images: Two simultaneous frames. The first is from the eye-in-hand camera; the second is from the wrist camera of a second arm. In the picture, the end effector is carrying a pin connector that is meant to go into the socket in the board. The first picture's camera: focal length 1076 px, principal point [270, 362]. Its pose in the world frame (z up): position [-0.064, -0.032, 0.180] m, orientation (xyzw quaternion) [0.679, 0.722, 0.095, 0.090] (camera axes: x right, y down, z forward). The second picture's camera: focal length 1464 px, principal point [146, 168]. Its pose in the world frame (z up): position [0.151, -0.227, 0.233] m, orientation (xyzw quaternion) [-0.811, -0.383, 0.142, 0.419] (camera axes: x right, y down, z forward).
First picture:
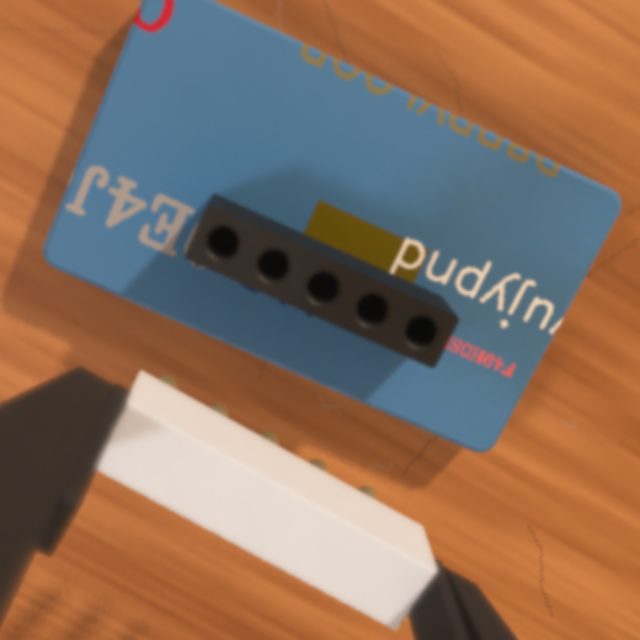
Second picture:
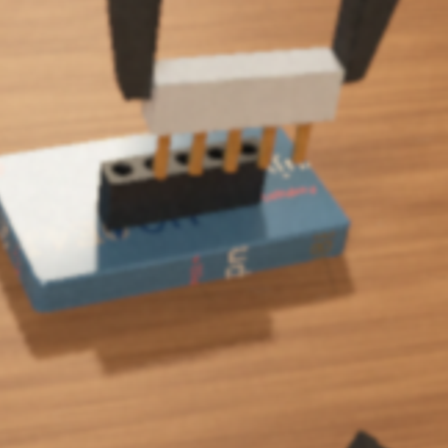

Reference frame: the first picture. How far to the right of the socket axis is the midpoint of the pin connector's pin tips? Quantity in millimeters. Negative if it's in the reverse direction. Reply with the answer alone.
-8.2

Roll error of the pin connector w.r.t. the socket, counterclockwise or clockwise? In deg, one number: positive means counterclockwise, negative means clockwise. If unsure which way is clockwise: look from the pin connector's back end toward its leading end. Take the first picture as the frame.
-6

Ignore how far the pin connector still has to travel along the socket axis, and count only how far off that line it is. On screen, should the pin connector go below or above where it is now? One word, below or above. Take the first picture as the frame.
above

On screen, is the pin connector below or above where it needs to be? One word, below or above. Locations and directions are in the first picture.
below
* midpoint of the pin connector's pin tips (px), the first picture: [266, 442]
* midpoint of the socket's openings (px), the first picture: [323, 288]
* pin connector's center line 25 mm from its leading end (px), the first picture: [266, 513]
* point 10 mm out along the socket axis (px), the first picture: [326, 302]
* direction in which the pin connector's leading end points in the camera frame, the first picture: [0.00, -0.26, 0.97]
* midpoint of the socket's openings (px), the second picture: [185, 158]
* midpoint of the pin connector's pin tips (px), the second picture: [229, 167]
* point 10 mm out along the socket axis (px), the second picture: [190, 124]
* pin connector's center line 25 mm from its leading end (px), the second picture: [244, 73]
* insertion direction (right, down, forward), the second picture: [-0.09, 0.79, 0.61]
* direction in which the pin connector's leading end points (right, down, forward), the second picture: [-0.09, 0.79, 0.61]
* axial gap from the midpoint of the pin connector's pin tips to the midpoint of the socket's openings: 13.2 mm
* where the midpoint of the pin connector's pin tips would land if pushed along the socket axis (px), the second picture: [222, 213]
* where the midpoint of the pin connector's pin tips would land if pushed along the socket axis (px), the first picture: [267, 413]
